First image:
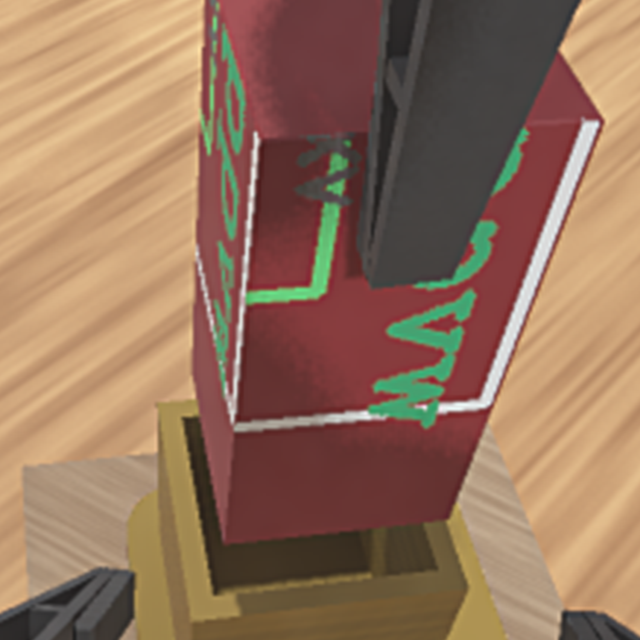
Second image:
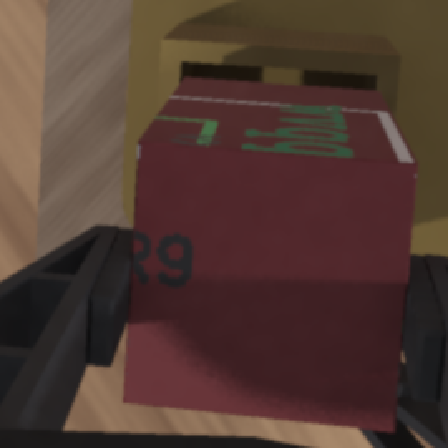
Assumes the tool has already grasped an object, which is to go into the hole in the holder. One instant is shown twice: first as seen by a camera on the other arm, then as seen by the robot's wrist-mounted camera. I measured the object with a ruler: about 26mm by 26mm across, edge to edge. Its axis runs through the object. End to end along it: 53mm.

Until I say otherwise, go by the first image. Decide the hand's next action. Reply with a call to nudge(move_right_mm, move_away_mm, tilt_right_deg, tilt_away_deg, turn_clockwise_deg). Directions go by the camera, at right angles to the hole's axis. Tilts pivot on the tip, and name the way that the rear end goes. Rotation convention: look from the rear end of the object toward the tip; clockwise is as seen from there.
nudge(-0.2, 0.6, 0, 0, 0)
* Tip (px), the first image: (313, 443)
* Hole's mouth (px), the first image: (303, 489)
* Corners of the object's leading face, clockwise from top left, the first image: (191, 372), (390, 355), (448, 521), (223, 545)
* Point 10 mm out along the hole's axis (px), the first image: (312, 441)
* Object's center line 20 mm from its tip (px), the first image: (335, 324)
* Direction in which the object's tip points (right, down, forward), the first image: [-0.03, 0.61, 0.79]
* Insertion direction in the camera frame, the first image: [-0.03, 0.61, 0.79]
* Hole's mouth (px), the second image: (271, 163)
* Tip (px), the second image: (274, 178)
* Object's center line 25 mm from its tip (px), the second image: (271, 220)
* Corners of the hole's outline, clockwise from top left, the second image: (180, 61), (377, 74), (361, 266), (169, 248)
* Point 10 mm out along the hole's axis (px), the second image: (269, 177)
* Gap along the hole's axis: 10 mm
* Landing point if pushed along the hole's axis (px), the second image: (275, 164)
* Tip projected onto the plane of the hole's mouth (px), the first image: (304, 493)
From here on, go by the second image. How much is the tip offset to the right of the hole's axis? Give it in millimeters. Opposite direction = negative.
1
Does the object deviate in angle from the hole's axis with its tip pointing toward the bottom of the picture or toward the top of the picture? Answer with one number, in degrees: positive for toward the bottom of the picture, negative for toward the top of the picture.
0
